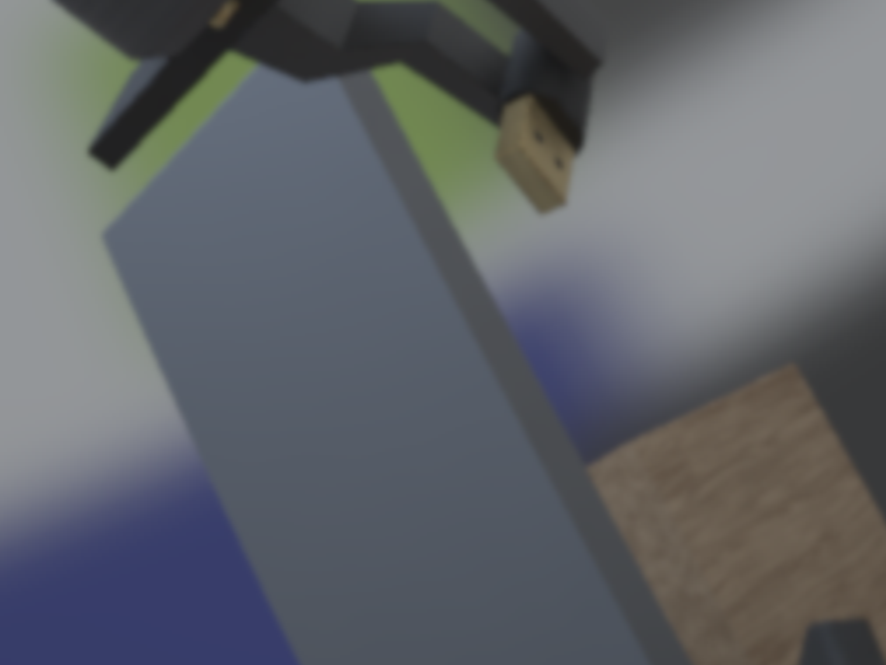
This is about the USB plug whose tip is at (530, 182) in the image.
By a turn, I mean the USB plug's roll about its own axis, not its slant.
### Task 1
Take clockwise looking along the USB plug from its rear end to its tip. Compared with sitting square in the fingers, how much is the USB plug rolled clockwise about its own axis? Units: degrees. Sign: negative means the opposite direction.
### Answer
-15
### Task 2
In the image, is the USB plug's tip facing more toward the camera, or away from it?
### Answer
Toward
